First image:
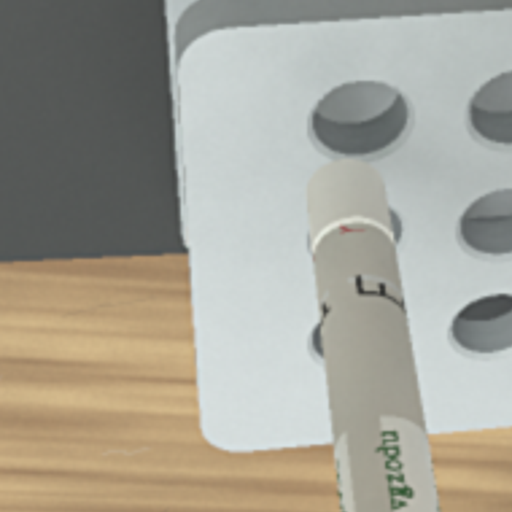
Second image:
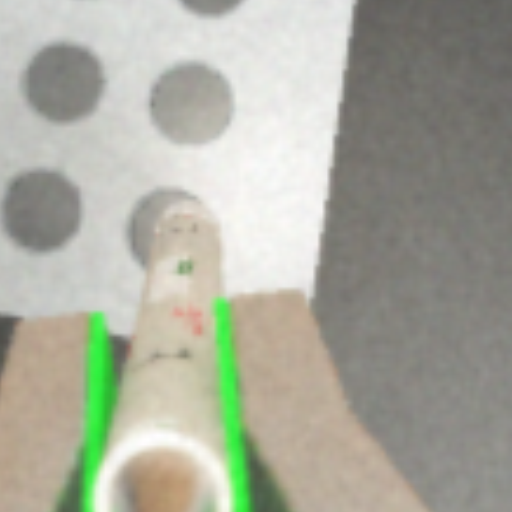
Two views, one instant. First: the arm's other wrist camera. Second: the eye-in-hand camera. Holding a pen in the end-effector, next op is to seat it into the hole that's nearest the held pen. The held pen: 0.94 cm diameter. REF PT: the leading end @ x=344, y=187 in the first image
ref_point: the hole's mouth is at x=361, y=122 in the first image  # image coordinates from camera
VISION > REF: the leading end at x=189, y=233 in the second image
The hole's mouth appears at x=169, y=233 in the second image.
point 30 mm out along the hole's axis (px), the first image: x=398, y=298
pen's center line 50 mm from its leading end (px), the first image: x=386, y=486
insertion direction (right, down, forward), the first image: [-0.14, -0.71, 0.69]
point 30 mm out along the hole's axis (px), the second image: x=156, y=238
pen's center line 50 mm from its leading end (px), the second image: x=182, y=304
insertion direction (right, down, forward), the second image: [0.09, 0.21, 0.97]
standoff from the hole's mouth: 10.4 mm
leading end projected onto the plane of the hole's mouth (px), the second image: x=192, y=231
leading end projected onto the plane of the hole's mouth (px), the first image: x=333, y=129
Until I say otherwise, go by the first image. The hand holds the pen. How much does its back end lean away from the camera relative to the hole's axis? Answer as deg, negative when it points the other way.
-8
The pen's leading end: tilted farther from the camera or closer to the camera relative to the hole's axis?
farther
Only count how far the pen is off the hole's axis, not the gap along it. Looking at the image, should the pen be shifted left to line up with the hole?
No
